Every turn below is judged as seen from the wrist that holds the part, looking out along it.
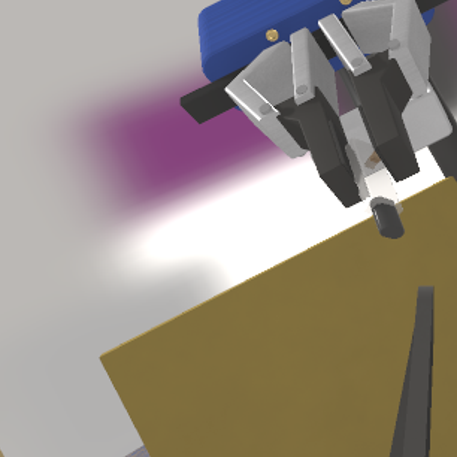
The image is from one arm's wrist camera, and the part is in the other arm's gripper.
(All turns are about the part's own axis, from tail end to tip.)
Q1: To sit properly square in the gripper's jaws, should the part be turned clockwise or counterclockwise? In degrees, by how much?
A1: Counterclockwise, 31°
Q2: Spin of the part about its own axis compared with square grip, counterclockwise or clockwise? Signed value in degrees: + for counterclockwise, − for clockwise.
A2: -31
